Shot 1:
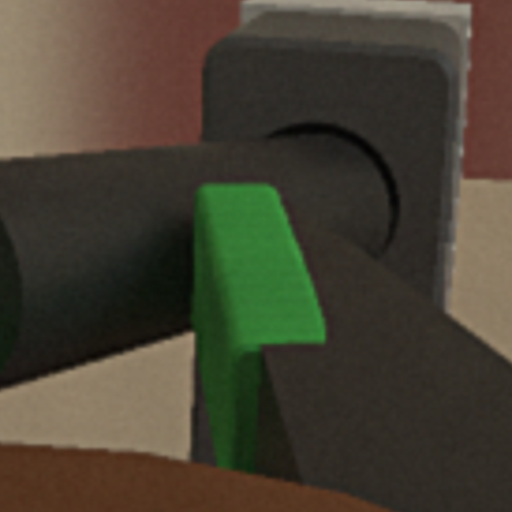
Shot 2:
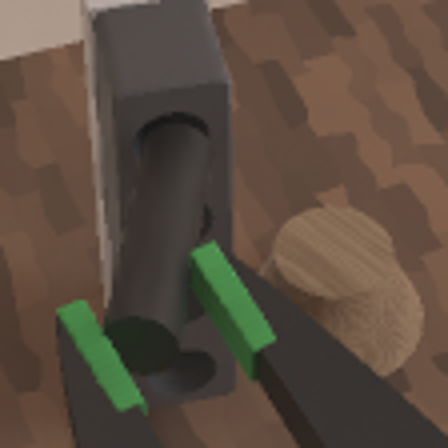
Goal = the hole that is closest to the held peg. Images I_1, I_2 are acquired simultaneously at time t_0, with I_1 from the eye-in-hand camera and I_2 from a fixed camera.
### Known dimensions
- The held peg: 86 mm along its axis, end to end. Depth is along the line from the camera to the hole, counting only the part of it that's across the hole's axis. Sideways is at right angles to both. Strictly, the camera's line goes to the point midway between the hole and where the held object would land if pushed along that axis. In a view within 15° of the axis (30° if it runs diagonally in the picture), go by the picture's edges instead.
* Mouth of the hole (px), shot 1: (315, 205)
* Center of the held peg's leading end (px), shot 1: (318, 211)
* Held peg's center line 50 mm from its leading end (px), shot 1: (132, 247)
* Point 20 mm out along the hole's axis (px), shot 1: (296, 240)
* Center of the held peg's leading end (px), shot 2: (177, 151)
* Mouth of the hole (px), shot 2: (171, 141)
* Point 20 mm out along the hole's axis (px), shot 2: (184, 187)
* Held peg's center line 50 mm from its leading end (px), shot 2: (156, 259)
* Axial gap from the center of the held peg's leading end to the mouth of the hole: 4.9 mm
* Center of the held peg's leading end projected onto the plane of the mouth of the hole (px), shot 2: (174, 140)
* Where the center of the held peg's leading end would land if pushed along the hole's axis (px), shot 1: (322, 203)

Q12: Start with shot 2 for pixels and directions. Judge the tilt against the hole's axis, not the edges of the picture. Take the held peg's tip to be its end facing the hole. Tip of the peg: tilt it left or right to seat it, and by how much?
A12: Left by 17°

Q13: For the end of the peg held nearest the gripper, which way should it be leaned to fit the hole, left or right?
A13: right

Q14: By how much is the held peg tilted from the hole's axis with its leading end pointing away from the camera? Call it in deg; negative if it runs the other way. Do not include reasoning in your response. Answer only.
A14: +10

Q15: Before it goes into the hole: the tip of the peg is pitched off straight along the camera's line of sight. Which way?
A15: Away from the lens

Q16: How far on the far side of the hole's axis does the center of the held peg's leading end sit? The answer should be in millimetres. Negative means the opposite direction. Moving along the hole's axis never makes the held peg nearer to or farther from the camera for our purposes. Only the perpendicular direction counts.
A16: -0.2
